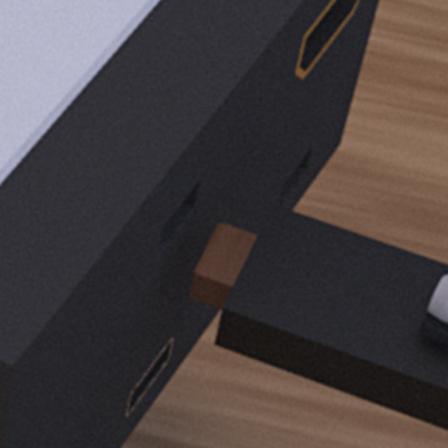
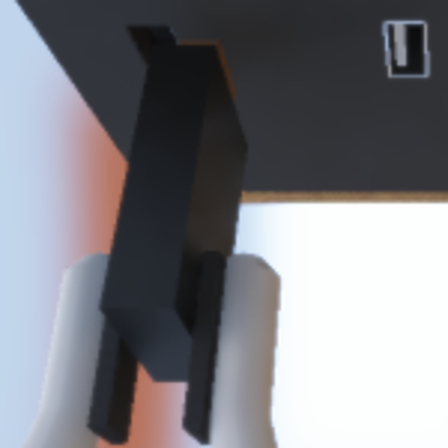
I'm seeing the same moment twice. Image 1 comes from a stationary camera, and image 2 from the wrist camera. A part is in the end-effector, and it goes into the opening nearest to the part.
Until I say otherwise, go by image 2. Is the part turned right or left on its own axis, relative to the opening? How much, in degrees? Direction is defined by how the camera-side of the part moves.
0°
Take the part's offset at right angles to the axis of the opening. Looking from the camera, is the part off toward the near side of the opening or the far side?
Near side
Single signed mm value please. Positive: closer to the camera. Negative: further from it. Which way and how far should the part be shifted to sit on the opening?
-4.3
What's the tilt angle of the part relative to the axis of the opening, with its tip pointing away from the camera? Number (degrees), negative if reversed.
7
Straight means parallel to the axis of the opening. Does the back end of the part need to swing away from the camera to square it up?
Yes
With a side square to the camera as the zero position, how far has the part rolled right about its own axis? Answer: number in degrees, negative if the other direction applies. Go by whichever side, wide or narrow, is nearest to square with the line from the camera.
-19
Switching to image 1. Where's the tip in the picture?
[203, 259]
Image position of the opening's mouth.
[179, 218]
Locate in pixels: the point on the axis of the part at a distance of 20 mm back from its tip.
[349, 311]
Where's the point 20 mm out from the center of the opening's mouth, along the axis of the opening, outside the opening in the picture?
[320, 284]
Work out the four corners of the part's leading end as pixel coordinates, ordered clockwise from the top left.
[218, 222], [213, 247], [188, 296], [193, 271]
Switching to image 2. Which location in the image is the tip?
[208, 65]
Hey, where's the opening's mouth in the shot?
[159, 50]
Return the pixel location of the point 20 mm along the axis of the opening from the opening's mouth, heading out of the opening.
[141, 185]
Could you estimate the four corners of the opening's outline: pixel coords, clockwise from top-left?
[126, 26], [168, 27], [189, 71], [150, 71]
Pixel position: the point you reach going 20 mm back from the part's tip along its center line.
[188, 194]
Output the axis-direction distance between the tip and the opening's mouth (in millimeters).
3.7 mm
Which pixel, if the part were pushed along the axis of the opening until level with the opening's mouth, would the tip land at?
[211, 41]
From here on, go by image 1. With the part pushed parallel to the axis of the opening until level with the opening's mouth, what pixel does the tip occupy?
[179, 247]
